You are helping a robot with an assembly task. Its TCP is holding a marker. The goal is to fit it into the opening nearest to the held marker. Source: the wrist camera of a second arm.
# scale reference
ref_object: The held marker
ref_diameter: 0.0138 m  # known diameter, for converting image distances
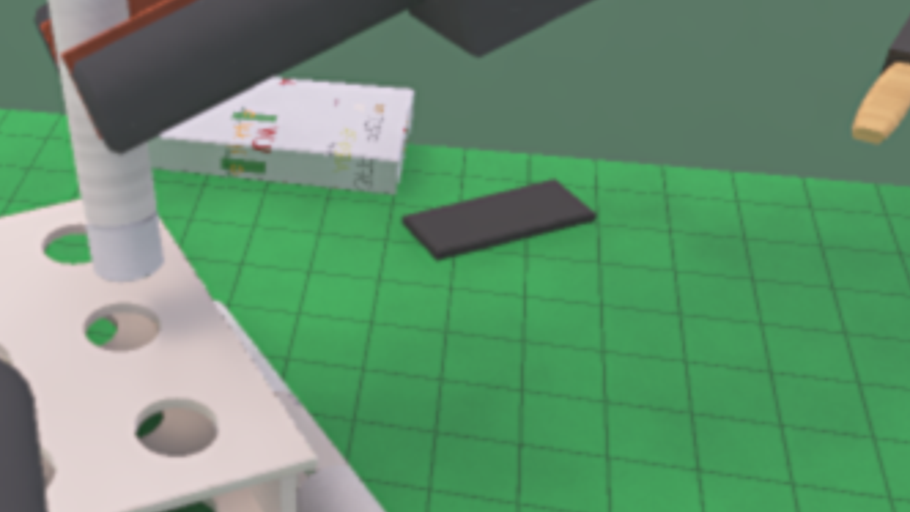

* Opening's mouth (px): (121, 326)
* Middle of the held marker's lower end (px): (129, 269)
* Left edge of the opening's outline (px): (83, 329)
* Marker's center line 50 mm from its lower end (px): (90, 16)
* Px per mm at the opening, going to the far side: 3.2
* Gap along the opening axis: 0.0126 m
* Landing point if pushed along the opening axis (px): (132, 320)
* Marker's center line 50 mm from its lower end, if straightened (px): (115, 35)
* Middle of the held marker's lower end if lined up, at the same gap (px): (118, 275)
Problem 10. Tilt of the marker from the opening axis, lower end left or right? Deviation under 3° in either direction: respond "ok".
Right
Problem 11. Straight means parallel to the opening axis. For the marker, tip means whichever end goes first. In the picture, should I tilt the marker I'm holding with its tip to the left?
Yes
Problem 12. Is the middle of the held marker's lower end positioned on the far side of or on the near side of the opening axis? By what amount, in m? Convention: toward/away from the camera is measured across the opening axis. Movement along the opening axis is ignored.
Far side, 0.0017 m
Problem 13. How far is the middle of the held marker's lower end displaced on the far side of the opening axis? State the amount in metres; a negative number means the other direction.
+0.0017
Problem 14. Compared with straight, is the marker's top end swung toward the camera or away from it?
The top end is swung away from the camera.
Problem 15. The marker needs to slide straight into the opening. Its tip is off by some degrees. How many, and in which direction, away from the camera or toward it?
13 degrees, toward the camera.
